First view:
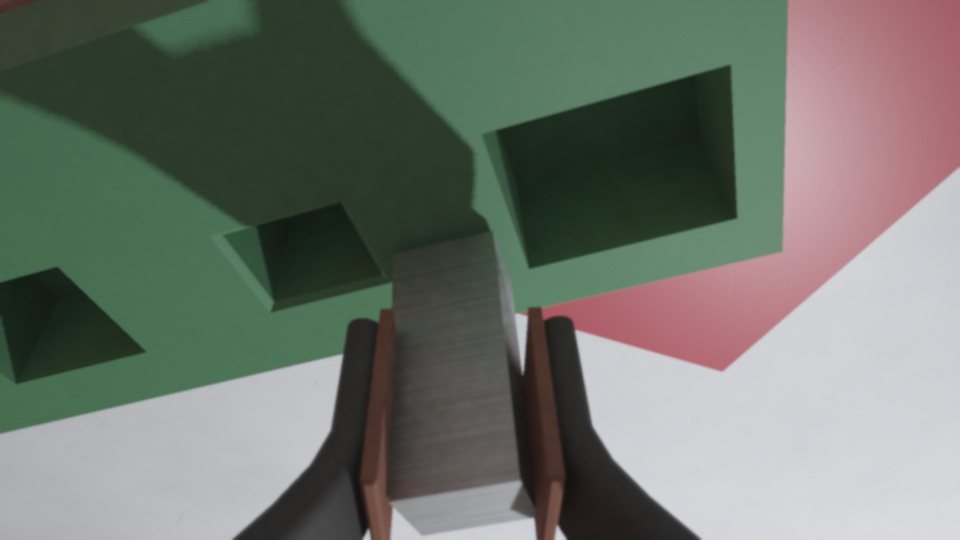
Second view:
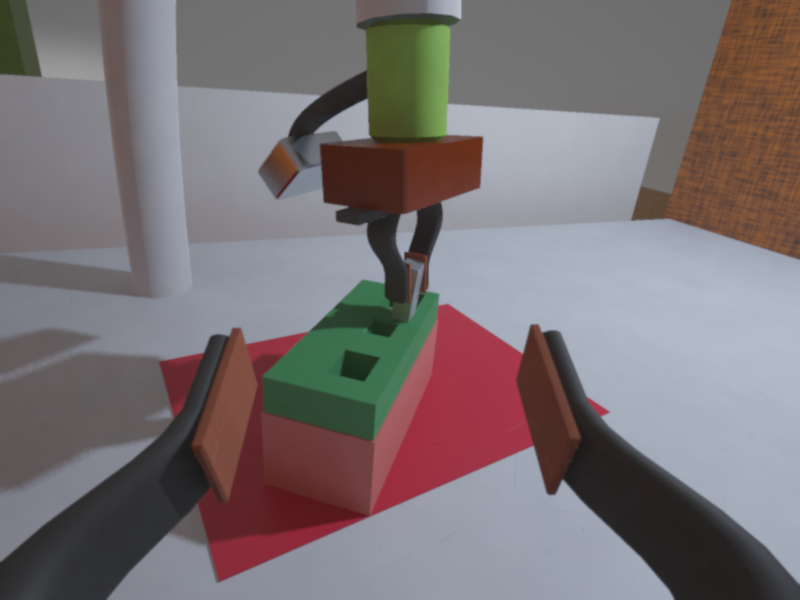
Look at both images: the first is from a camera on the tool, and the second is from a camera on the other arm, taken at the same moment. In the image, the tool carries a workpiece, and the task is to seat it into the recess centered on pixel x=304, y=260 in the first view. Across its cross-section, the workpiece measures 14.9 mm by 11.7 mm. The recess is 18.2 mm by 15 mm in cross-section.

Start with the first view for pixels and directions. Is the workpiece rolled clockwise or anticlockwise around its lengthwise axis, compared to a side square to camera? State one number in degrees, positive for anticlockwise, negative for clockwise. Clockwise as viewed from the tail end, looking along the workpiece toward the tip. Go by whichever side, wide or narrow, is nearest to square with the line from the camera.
14
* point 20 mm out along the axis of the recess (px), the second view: [383, 298]
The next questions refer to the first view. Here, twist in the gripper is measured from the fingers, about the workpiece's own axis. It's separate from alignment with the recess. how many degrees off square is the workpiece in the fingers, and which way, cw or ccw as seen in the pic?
15° ccw
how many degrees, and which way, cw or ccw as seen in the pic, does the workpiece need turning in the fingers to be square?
15° cw
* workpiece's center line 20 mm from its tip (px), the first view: [460, 384]
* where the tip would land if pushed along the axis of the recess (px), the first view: [453, 263]
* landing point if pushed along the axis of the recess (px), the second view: [403, 316]
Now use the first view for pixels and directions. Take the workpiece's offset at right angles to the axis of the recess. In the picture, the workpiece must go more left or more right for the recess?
More left
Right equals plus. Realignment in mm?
-21.8 mm
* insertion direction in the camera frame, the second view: [-0.08, 0.91, 0.41]
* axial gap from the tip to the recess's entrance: 0.7 mm
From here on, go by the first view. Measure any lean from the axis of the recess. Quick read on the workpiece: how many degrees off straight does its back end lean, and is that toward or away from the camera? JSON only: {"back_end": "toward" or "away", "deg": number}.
{"back_end": "away", "deg": 5}
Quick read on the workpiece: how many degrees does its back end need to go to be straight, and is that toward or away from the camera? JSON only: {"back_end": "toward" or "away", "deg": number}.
{"back_end": "toward", "deg": 5}
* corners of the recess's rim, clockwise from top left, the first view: [220, 239], [340, 207], [382, 279], [272, 307]
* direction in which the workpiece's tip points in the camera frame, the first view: [-0.07, -0.77, 0.64]
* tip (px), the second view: [403, 315]
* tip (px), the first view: [453, 267]
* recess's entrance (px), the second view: [381, 327]
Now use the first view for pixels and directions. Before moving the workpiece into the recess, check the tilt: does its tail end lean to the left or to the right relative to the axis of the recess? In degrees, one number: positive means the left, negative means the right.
-2
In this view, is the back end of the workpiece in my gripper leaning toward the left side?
No
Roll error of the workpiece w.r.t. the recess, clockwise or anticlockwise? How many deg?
2 deg clockwise
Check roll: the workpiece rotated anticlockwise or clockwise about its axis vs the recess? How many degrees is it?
2 deg clockwise
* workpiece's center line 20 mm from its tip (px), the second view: [408, 288]
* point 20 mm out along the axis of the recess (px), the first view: [284, 371]
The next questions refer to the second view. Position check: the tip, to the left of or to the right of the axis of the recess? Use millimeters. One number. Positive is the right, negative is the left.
13.0
